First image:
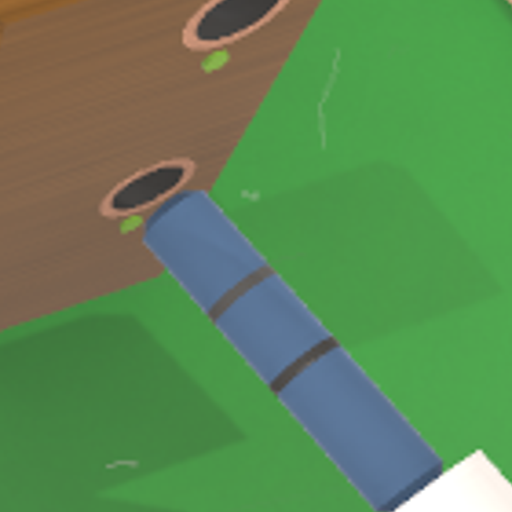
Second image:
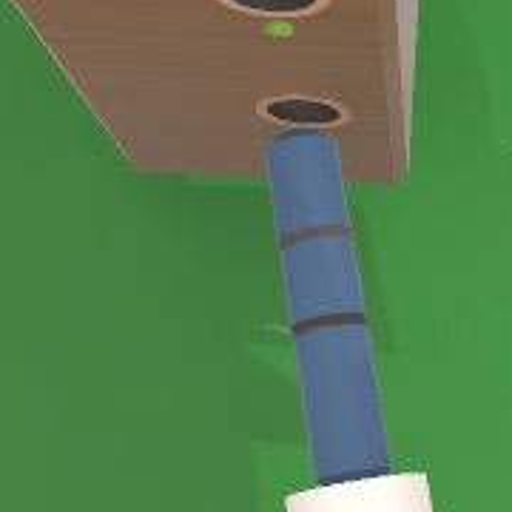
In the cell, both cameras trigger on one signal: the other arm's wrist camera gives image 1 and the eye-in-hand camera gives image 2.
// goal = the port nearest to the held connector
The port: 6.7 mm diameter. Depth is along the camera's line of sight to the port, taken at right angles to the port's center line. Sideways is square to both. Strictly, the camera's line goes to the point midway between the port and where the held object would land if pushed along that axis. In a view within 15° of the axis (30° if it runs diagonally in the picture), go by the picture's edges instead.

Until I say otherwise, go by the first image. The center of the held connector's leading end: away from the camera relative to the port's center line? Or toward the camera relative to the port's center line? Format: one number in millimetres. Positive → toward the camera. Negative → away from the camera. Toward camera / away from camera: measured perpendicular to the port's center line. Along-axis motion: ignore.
1.4

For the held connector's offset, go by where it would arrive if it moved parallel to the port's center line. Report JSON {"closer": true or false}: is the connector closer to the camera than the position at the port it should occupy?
{"closer": true}

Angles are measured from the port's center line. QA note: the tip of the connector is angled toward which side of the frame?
Left

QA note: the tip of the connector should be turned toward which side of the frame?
Right

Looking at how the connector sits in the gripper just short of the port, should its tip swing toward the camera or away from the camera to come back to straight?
Its tip should swing 6° away from the camera.

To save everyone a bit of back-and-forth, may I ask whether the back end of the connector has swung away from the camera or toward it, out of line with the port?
Away
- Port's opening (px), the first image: [147, 188]
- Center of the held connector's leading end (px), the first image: [166, 208]
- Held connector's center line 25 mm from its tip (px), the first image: [373, 445]
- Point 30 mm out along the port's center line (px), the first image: [318, 509]
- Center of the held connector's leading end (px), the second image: [298, 137]
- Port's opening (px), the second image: [303, 111]
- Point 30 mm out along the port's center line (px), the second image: [273, 456]
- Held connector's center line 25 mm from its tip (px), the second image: [345, 424]
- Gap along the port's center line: 2.9 mm
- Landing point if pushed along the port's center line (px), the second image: [301, 106]
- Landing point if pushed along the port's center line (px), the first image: [151, 179]
